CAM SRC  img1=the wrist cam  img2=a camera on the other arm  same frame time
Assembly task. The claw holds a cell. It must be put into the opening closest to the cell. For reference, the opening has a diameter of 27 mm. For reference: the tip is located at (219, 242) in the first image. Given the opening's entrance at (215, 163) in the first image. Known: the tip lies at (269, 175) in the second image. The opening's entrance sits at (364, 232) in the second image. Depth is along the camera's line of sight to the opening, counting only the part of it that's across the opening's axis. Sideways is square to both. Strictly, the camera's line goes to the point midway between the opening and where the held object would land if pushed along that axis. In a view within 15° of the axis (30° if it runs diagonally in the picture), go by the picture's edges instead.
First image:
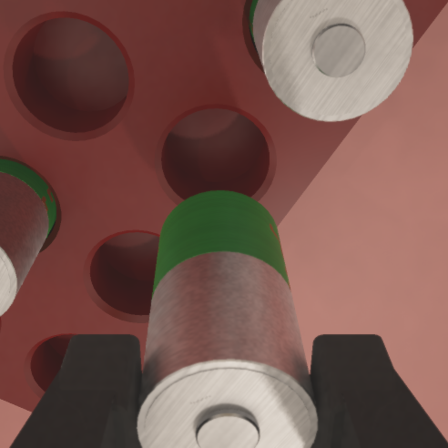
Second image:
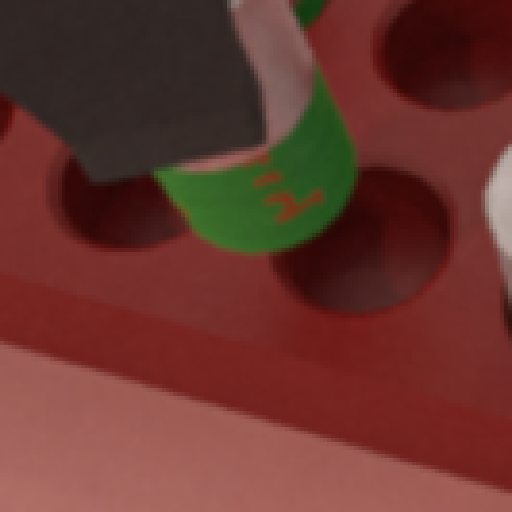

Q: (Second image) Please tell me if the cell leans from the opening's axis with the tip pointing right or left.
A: Right
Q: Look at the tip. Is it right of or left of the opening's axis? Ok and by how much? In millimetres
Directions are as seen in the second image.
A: Left, 9.3 mm
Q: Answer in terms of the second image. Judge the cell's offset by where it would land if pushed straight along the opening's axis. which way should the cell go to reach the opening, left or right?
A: right
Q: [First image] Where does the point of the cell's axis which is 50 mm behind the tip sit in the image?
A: (227, 430)
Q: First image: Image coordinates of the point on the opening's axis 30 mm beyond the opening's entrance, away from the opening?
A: (216, 220)
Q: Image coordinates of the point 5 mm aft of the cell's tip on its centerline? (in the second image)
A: (258, 157)
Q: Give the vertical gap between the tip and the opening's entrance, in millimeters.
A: 22.5 mm
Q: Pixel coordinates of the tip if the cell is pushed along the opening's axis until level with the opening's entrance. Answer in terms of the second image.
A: (305, 250)
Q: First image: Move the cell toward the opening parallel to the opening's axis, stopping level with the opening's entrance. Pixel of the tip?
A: (218, 197)
